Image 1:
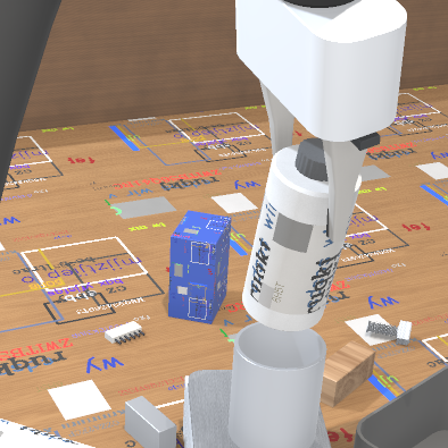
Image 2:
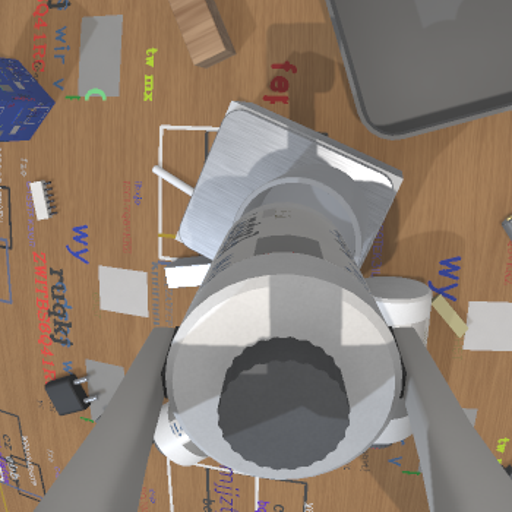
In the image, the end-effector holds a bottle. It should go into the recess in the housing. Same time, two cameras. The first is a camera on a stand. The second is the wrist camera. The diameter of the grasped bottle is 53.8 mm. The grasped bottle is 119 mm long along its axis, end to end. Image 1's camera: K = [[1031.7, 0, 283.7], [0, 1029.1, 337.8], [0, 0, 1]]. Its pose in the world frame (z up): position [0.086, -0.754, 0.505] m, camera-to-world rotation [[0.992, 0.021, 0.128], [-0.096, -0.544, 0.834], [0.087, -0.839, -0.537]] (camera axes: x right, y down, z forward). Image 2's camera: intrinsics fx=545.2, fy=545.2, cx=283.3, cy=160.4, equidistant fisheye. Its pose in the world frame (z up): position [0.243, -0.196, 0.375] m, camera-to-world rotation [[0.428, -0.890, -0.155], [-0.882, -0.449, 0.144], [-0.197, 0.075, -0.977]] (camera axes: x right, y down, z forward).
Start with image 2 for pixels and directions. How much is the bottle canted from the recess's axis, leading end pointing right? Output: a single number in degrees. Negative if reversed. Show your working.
Leading end at (283, 266)
50 mm back along its center line: (283, 306)
If it were straight, that would be at (253, 306)
The difference has a component of 30.0 px right
At about 3.04 px/mm, that's 30.0 / 3.04 = 9.9 mm
Its tail end leans asin(9.9 / 50) = 11° that way, so its leading end points left
So: -11
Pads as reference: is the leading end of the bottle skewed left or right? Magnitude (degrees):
0°
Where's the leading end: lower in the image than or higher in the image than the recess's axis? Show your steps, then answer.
Leading end at (283, 266), recess at (294, 243)
Gap along the axis ≈ 31.7 mm
Pushed straight in, it lands at (297, 248)
Its miss has a component of 5.2 px down in the image
Scale that way ≈ 2.09 px/mm
Offset = 5.2 / 2.09 = 2.5 mm
So: Lower
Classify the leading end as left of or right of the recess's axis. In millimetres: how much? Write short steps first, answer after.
Leading end at (283, 266), recess at (294, 243)
Gap along the axis ≈ 31.7 mm
Pushed straight in, it lands at (297, 248)
Its miss has a component of 2.4 px right
Scale that way ≈ 2.12 px/mm
Offset = 2.4 / 2.12 = 1.1 mm
So: Right, 1.1 mm
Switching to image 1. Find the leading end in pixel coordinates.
(282, 305)
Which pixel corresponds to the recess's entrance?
(280, 344)
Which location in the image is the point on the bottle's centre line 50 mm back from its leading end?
(297, 245)
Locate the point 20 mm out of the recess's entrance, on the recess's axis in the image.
(283, 318)
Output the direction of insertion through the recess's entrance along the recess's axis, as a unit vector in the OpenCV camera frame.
[-0.09, 0.84, 0.54]
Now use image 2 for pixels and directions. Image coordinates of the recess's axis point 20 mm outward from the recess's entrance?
(286, 253)
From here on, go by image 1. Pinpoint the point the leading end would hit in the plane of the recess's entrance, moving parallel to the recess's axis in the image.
(278, 345)
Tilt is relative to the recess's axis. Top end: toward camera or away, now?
toward
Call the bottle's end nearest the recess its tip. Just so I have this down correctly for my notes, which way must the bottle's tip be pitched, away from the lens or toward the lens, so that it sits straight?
Toward
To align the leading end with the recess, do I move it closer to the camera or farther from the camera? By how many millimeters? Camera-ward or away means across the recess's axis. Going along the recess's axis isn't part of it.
Farther, 2.4 mm
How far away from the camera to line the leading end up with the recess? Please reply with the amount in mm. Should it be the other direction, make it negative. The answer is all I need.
2.4
